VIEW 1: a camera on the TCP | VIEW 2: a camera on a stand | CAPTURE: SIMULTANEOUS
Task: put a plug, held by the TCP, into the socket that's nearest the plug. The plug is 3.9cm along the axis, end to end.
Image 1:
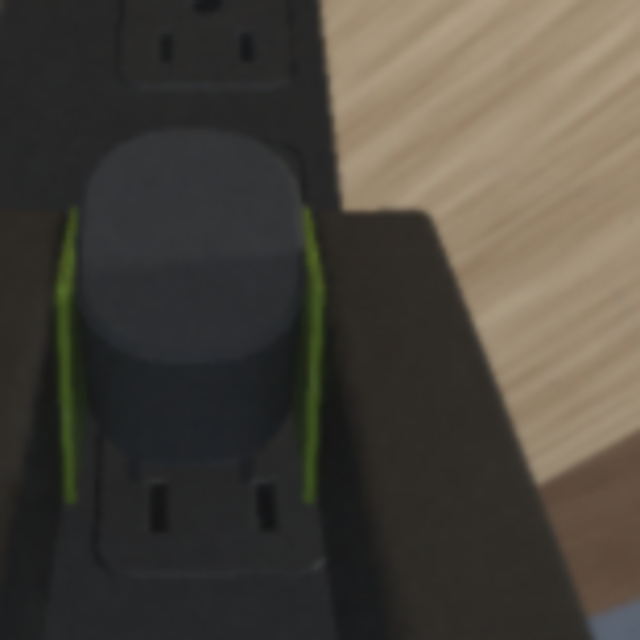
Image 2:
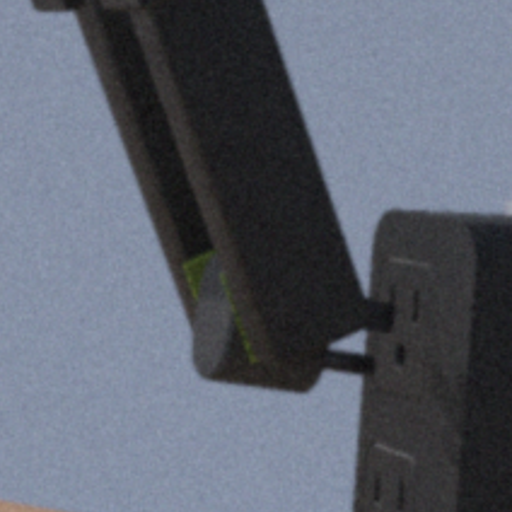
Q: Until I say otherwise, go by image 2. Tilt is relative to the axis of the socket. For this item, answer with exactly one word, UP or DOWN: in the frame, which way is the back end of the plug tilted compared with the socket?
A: UP

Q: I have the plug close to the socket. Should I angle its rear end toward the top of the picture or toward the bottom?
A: Bottom

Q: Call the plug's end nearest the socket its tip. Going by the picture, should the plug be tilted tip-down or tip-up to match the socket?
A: tip-up

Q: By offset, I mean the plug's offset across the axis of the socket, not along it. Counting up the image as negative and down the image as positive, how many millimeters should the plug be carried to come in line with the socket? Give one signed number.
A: -2.6 mm

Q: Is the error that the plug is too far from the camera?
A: No

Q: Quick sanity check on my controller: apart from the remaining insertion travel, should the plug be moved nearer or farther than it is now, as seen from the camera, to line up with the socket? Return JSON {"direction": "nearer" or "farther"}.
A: {"direction": "farther"}

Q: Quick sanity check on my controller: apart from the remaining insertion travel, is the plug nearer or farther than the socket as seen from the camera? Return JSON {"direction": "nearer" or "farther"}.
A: {"direction": "nearer"}
